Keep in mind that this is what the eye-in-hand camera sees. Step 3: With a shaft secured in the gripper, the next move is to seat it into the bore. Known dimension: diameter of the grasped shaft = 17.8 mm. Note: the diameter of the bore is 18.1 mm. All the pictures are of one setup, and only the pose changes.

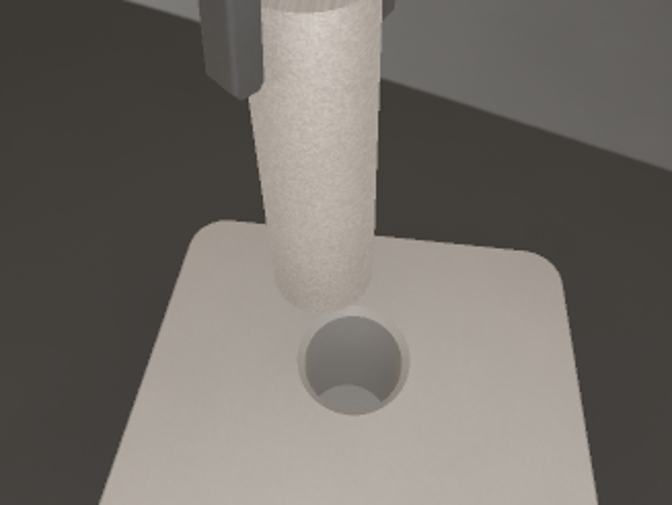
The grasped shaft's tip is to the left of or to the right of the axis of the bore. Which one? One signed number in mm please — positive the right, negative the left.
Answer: -6

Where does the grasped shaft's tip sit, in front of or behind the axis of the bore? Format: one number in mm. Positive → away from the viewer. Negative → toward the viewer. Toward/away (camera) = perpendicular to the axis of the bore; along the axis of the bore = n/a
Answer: +8

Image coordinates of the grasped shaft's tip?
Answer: (323, 267)

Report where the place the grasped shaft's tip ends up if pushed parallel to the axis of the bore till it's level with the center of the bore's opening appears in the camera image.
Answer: (322, 315)

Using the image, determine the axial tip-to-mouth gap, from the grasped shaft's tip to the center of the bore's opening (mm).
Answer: 16 mm

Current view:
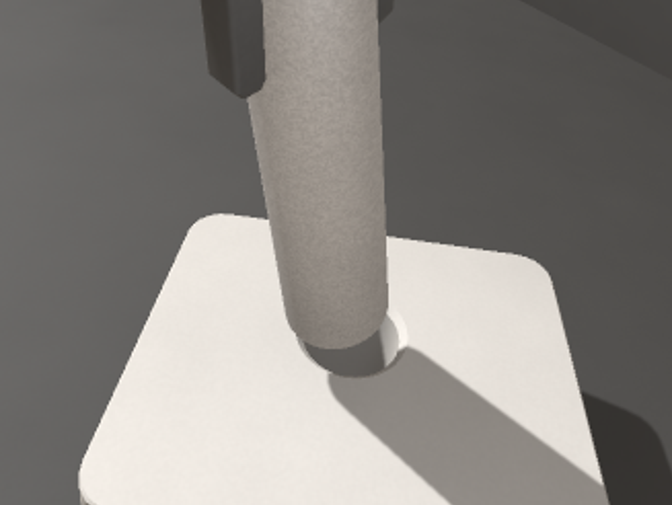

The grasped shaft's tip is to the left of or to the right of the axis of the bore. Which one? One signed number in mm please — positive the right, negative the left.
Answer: -3

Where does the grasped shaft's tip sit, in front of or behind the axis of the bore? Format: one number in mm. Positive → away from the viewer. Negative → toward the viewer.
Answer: -5

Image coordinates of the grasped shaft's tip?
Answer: (336, 301)

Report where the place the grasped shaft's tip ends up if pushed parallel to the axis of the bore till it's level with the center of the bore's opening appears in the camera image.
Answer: (329, 350)

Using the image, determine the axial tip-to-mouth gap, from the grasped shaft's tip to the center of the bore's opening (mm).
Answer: 12 mm

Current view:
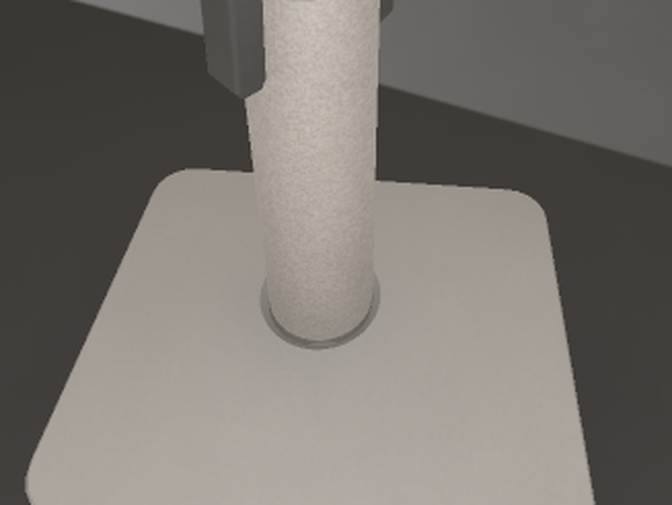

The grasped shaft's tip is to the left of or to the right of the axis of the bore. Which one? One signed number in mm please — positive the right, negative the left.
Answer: 0

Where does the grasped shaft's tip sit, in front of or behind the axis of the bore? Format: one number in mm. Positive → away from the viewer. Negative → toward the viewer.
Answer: 0

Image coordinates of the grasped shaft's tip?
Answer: (321, 293)

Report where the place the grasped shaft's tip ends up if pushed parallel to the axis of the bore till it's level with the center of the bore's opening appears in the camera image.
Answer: (321, 293)

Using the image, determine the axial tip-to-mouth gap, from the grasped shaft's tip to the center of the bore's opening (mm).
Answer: 0 mm

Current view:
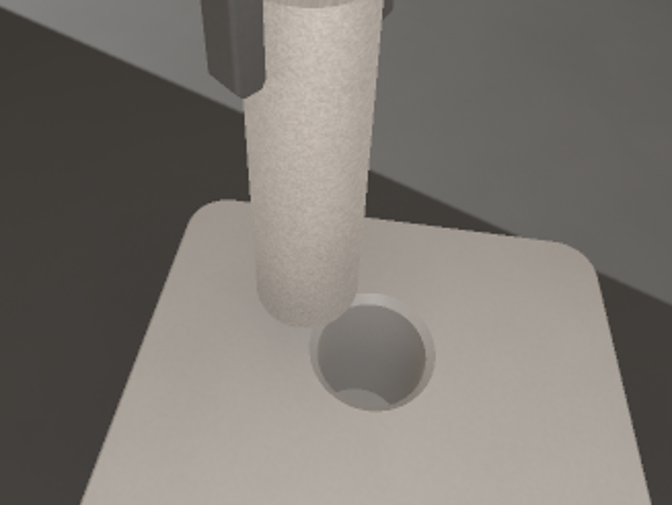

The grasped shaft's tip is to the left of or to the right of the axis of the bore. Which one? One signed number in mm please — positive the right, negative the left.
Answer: -12

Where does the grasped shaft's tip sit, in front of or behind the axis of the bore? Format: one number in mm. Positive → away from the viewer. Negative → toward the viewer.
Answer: +10

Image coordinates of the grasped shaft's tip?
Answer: (307, 280)

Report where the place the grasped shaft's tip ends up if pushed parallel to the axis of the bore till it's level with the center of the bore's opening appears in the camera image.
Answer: (307, 284)

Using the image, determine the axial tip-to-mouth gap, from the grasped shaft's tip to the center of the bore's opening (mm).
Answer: 1 mm

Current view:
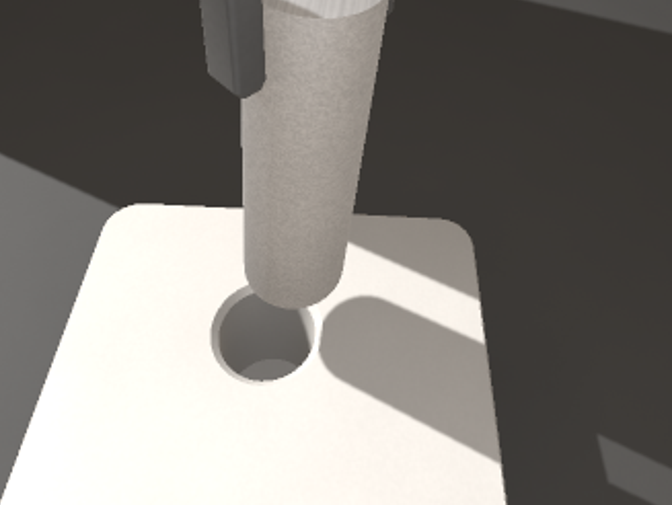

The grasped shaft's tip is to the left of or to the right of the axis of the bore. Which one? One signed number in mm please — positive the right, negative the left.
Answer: +5

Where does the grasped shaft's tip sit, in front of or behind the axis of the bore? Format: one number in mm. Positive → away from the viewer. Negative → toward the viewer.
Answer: +4

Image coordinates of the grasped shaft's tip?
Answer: (294, 262)

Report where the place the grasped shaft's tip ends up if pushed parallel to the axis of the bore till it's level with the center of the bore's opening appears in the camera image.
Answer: (293, 306)

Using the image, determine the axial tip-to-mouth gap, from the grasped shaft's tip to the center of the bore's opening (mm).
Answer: 15 mm

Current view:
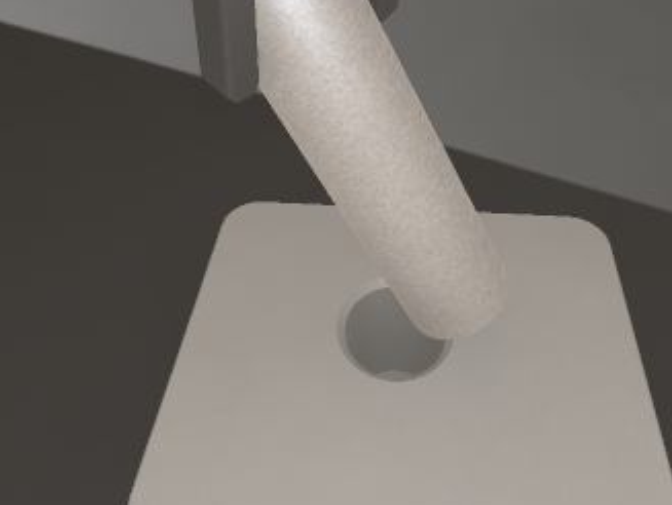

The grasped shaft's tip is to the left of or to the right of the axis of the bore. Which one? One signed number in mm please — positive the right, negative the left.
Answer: +10

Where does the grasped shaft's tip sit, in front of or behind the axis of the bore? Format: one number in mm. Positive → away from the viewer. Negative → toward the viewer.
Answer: 0

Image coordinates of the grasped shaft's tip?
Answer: (456, 290)

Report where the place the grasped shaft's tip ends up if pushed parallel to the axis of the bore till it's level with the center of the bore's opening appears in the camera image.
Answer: (452, 330)

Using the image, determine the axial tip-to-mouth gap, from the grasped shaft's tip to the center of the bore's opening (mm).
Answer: 11 mm

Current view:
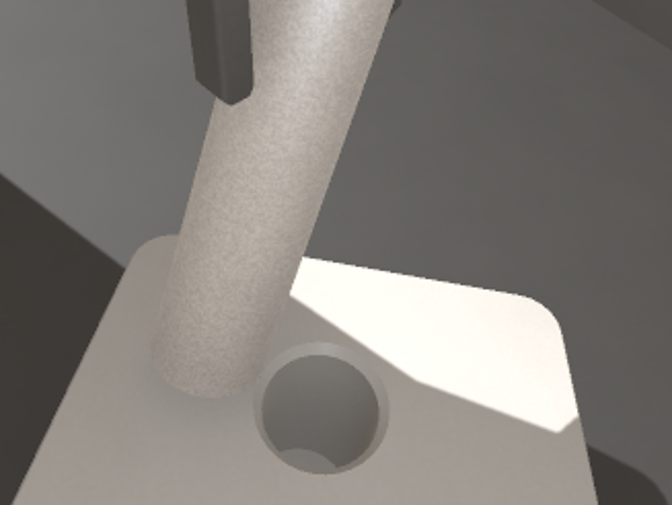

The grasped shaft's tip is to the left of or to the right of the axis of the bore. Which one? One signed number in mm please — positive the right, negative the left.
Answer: -18

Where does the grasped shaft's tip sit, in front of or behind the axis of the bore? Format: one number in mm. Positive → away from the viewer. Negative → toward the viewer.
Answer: +5

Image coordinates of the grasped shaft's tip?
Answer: (209, 347)

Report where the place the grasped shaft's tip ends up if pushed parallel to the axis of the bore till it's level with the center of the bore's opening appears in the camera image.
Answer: (208, 355)

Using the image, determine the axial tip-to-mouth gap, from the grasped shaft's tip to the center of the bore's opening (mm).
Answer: 2 mm
